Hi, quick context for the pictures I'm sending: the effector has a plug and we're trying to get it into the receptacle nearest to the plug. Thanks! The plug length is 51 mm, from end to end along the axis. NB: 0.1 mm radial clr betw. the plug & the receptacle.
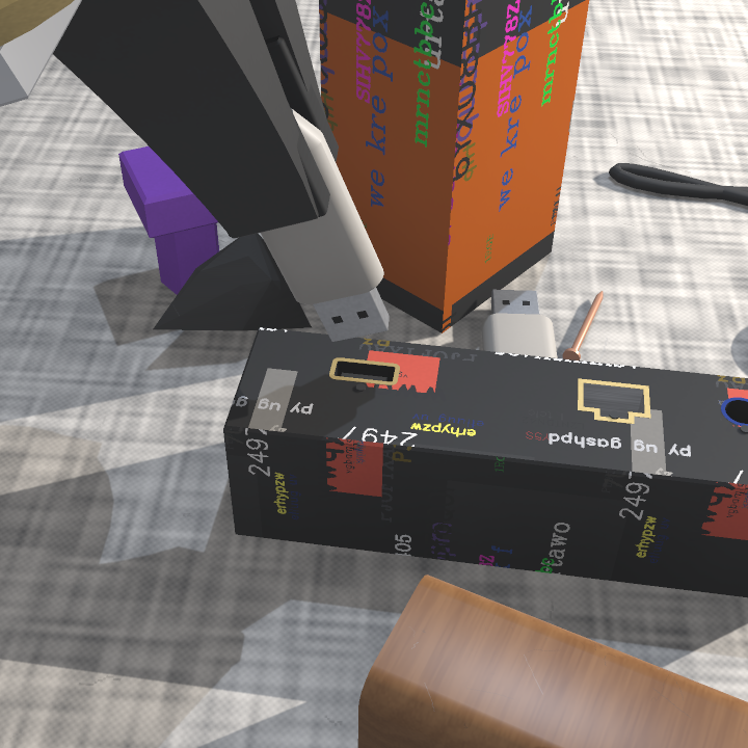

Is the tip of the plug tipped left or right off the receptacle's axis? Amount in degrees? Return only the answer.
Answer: Right, 20.2°
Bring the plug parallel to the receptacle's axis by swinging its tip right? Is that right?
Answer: No
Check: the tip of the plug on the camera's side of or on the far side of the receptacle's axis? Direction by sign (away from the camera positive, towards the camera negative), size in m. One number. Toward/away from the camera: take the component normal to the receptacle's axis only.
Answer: 0.0002
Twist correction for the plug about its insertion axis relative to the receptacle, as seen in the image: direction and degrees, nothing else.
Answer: clockwise 3.1°
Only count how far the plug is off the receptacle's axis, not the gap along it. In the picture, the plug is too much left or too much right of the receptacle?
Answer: Too much left
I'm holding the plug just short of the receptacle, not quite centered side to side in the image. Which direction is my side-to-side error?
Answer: Leftward.
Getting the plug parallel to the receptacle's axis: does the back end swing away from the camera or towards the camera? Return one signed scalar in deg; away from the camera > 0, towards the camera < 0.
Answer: 2.0
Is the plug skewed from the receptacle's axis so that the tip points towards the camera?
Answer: No
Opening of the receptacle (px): (364, 371)
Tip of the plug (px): (360, 329)
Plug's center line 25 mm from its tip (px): (315, 235)
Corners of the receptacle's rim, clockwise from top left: (337, 360), (395, 366), (392, 382), (333, 375)
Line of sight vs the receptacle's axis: 47.7°
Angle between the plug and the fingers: 0.0°
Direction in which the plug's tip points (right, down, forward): [0.33, 0.67, 0.66]
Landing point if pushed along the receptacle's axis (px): (360, 370)
